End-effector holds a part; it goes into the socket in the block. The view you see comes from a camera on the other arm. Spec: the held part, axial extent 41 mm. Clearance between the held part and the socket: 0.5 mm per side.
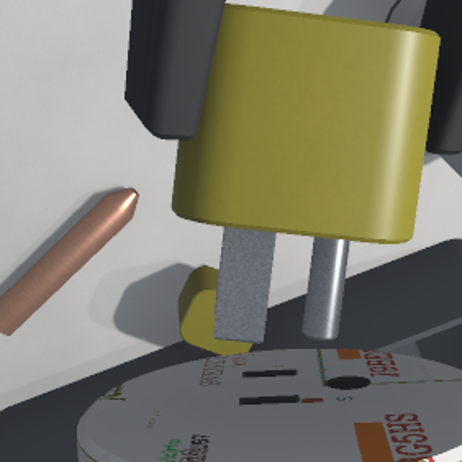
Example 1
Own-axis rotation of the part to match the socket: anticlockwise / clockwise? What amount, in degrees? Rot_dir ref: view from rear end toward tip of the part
Clockwise, 3°
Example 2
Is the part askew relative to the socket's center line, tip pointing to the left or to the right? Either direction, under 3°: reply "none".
Left
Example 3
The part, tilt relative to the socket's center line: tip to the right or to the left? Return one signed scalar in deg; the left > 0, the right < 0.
10
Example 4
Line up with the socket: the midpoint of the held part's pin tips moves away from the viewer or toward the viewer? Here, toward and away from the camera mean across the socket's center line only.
Away
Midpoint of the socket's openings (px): (306, 384)
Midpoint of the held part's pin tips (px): (275, 332)
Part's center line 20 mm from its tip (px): (293, 183)
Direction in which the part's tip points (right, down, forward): [-0.12, 0.99, 0.12]
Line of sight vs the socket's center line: 73°
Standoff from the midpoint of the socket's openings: 9.3 mm
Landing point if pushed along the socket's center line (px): (278, 400)
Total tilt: 10°
